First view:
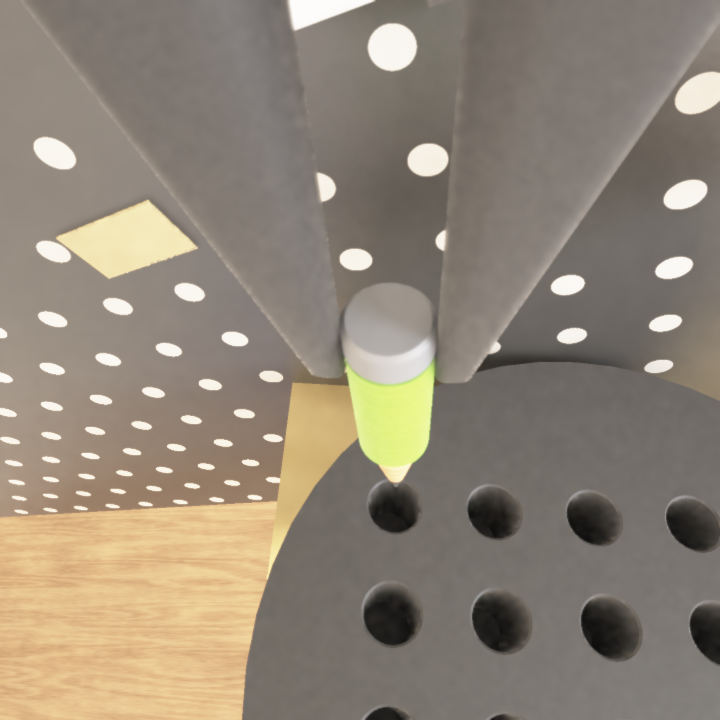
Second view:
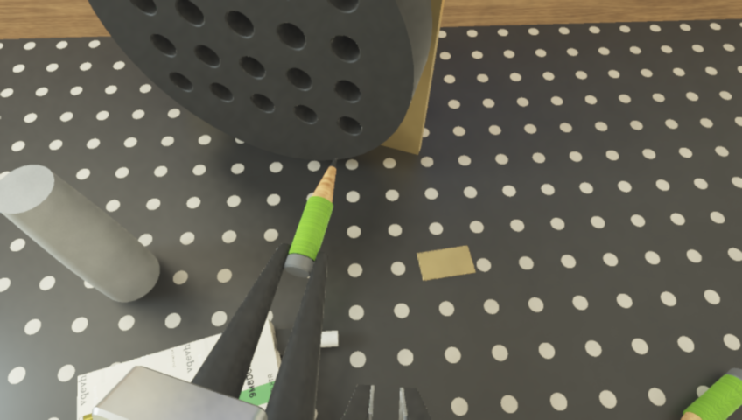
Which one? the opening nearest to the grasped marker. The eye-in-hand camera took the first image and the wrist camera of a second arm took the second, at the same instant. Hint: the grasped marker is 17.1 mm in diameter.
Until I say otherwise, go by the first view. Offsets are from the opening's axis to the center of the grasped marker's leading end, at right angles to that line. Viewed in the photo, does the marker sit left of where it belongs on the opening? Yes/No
Yes
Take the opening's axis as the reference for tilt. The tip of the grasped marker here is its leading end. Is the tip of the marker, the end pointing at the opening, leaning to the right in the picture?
Yes
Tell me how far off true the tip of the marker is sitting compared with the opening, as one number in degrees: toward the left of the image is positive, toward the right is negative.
-5°
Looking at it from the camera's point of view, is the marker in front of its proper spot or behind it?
front
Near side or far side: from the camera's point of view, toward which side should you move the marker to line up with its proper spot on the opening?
Far side
